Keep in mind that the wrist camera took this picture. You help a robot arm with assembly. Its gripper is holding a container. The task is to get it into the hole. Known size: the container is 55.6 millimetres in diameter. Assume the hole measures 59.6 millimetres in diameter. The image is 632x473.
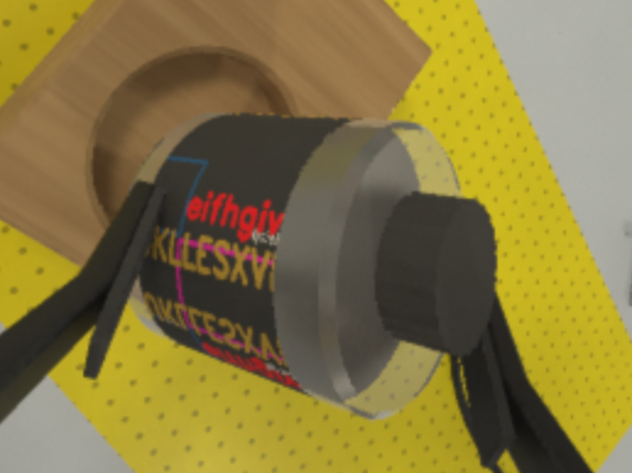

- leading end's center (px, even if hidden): (207, 221)
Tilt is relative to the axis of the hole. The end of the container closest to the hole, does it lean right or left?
It leans left.
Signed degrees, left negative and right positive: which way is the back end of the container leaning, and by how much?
+25°
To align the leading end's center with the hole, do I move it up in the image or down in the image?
up
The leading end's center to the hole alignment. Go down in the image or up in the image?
up
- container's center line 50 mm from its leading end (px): (374, 256)
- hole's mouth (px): (203, 157)
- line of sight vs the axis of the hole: 22°
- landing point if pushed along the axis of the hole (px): (188, 200)
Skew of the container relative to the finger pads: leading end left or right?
left
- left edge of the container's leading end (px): (120, 251)
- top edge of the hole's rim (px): (202, 52)
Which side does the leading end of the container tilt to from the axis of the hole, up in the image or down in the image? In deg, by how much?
down, 5°
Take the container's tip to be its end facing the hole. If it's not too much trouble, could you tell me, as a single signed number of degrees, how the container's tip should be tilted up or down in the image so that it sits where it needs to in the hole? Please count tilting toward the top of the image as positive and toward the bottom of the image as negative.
+5°
